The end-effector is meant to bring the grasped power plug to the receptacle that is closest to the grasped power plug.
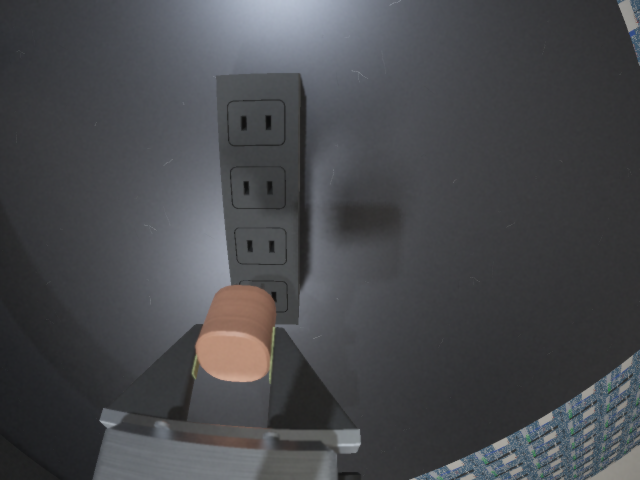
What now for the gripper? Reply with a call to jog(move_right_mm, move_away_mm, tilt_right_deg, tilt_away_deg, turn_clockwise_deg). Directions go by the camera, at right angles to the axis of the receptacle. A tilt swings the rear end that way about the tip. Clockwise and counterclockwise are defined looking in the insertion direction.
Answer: jog(-0.1, -0.4, 0, 0, 0)

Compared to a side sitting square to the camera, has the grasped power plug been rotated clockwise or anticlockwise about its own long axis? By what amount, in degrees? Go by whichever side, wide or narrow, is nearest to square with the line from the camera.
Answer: 16° anticlockwise
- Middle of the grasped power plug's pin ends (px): [249, 288]
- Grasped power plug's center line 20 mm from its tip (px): [243, 314]
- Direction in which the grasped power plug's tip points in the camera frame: [-0.01, -0.44, 0.90]
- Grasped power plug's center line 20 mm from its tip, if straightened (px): [243, 314]
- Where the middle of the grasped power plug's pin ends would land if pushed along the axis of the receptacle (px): [260, 247]
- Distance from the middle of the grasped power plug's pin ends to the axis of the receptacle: 0.4 mm
